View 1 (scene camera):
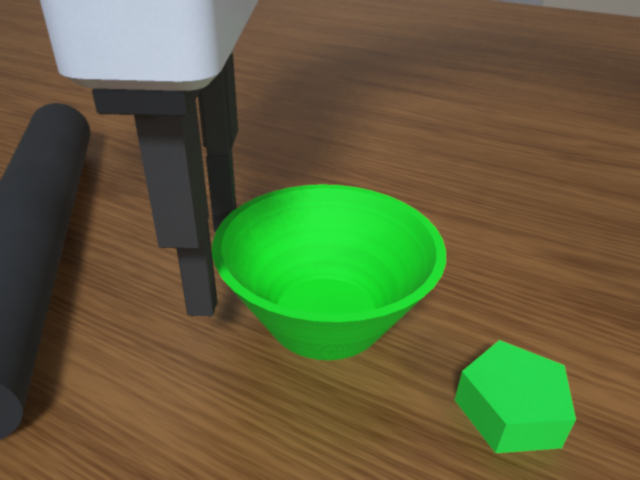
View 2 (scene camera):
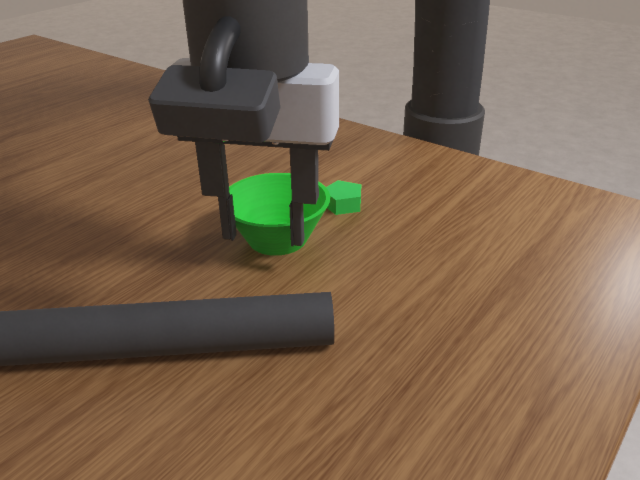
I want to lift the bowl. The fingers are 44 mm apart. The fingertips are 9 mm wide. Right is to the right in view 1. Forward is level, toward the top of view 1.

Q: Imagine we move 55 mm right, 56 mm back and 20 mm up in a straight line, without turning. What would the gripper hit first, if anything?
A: The bowl
